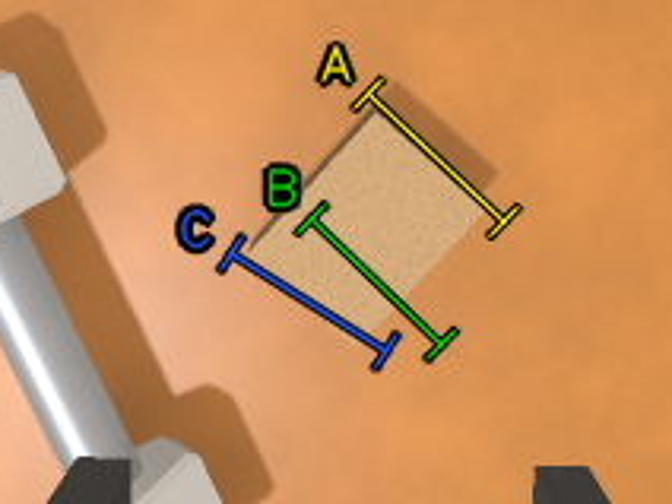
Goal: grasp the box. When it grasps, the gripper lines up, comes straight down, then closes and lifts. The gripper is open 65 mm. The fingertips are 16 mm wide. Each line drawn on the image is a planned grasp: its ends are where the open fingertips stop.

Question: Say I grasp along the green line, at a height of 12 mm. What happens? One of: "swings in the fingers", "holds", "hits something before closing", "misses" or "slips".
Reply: hits something before closing
